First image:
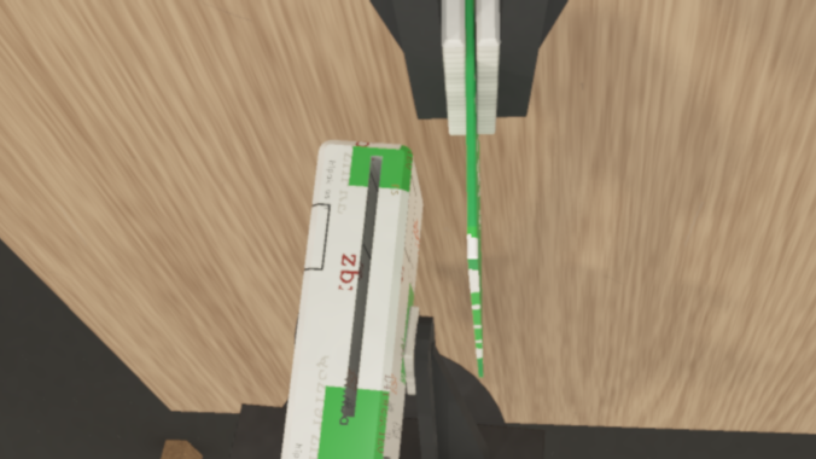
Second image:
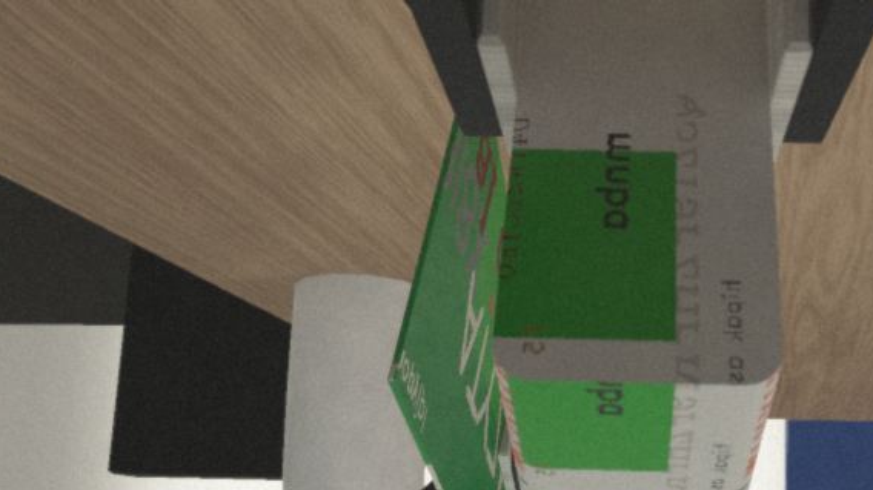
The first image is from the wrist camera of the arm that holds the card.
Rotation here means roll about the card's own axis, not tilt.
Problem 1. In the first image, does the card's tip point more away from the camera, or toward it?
away
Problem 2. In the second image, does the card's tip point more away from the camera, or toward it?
toward
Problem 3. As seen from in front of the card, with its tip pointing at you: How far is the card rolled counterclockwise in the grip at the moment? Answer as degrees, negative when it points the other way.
0
